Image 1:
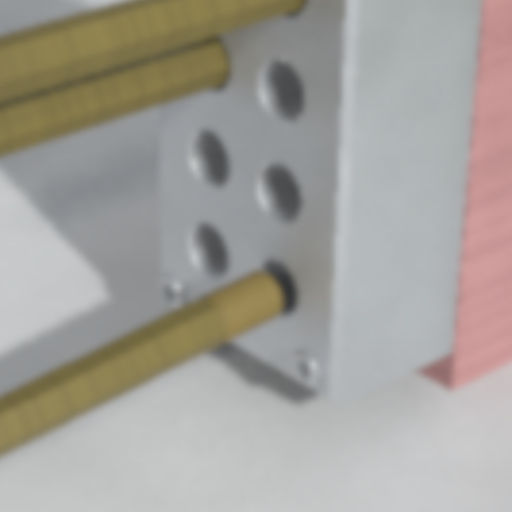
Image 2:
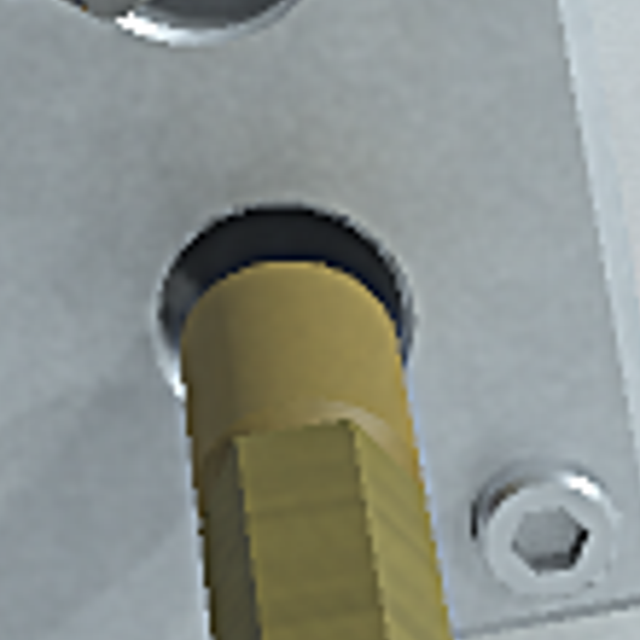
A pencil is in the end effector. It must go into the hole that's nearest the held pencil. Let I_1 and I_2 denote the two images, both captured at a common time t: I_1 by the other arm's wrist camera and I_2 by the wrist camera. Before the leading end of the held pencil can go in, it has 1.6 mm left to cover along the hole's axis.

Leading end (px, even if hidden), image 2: [287, 343]
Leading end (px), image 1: [269, 291]
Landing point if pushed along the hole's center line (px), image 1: [276, 288]
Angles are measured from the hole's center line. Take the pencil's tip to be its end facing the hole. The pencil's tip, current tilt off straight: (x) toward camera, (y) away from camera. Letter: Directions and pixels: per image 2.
x
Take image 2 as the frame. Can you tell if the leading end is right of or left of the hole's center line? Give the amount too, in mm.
0.0 mm
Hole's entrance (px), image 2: [282, 321]
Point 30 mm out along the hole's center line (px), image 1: [130, 347]
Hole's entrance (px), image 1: [276, 287]
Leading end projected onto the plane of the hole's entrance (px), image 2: [284, 326]
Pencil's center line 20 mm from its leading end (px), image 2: [329, 622]
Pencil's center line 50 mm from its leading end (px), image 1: [14, 419]
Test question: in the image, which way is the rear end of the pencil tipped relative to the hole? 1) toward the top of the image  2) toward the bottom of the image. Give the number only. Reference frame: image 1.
2
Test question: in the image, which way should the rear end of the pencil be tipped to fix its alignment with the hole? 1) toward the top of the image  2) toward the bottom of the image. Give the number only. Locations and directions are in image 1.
1
